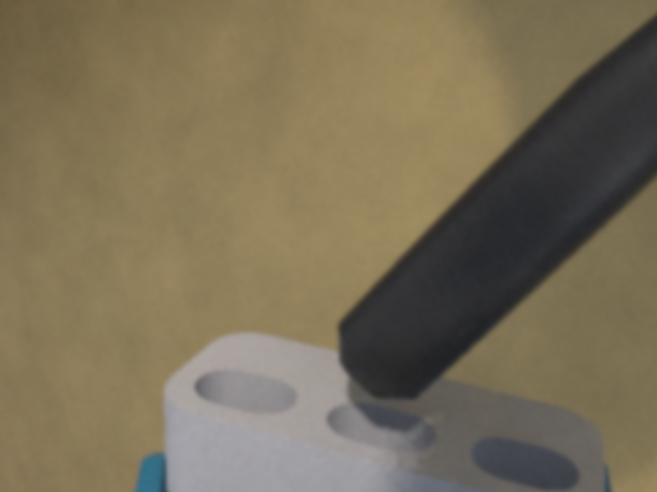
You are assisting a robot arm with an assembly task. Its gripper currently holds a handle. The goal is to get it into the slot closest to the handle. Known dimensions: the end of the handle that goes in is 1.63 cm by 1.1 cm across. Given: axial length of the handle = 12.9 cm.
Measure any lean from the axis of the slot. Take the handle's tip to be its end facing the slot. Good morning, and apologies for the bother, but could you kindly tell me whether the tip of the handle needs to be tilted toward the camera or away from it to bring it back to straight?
Toward
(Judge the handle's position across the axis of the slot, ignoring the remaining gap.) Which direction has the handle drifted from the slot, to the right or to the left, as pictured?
It has drifted to the left.
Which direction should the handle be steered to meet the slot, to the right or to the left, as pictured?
It should be steered to the right.
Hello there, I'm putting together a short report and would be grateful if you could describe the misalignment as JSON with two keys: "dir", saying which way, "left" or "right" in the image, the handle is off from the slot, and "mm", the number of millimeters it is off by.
{"dir": "left", "mm": 4}
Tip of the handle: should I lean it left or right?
Right.
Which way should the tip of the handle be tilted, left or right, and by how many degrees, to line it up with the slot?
Right, 32 degrees
